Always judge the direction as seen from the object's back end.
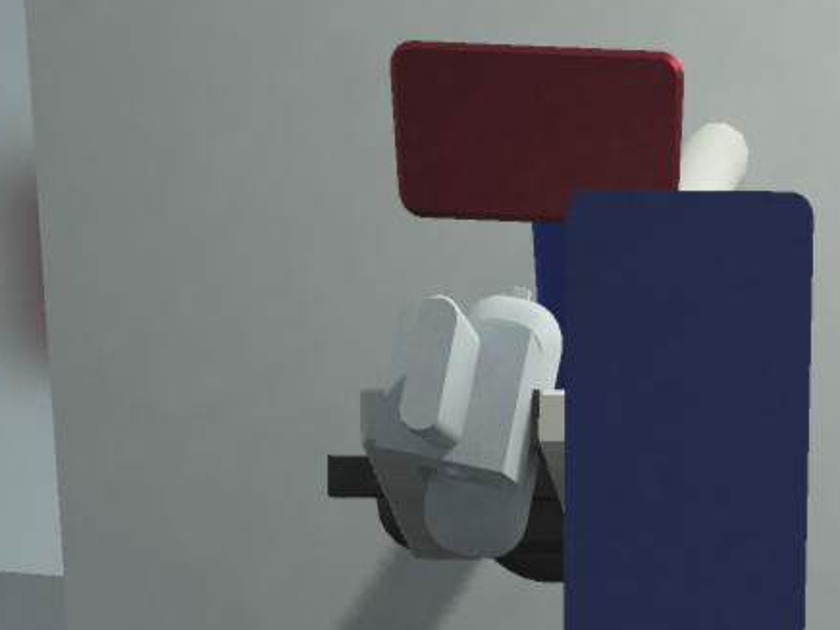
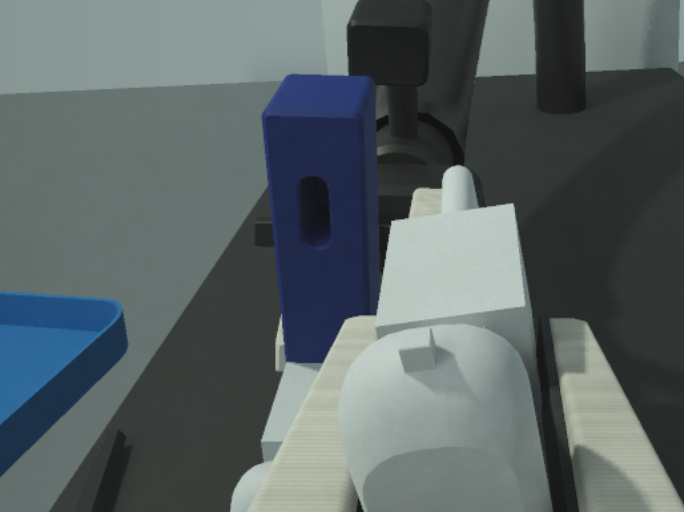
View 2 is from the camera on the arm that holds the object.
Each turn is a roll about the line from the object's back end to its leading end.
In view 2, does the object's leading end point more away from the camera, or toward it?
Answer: away
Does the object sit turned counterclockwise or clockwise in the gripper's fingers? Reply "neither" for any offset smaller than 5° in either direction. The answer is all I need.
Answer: counterclockwise
